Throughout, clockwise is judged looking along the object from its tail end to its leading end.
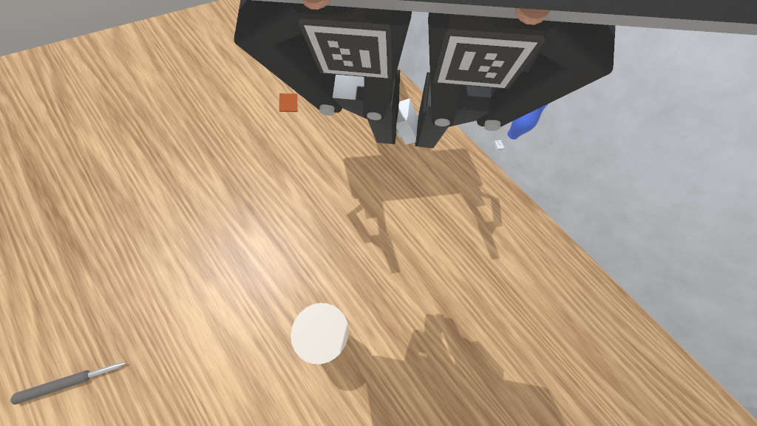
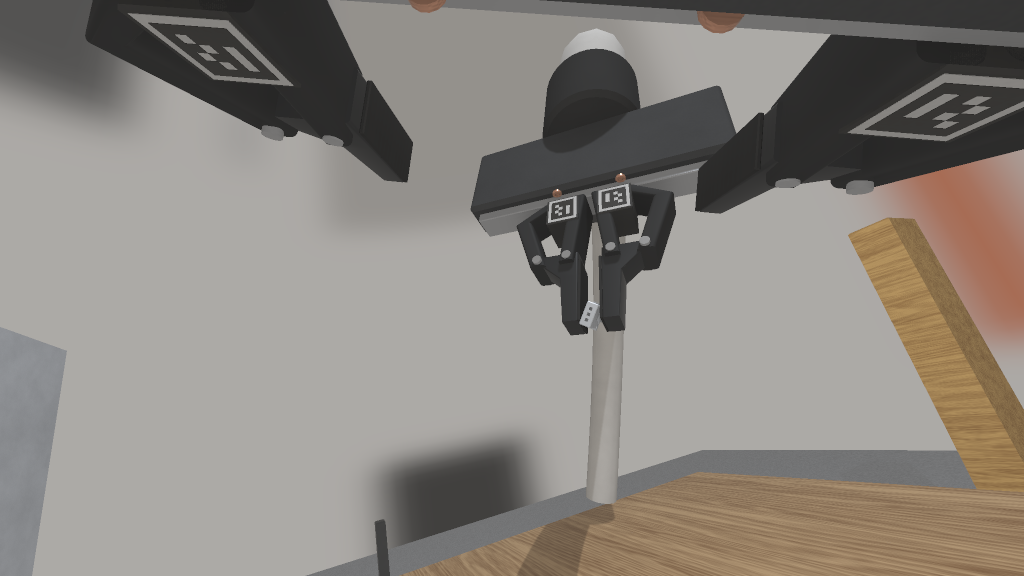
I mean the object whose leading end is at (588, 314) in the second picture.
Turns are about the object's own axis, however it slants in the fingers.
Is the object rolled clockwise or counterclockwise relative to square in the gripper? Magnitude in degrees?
Counterclockwise, 28°
